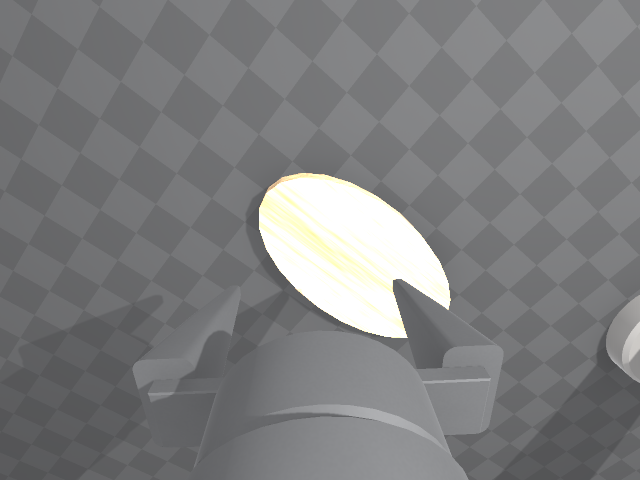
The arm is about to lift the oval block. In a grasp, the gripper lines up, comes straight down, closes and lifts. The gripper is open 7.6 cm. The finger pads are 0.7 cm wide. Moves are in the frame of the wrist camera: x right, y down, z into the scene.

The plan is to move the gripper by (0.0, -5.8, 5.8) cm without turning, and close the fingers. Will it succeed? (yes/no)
no
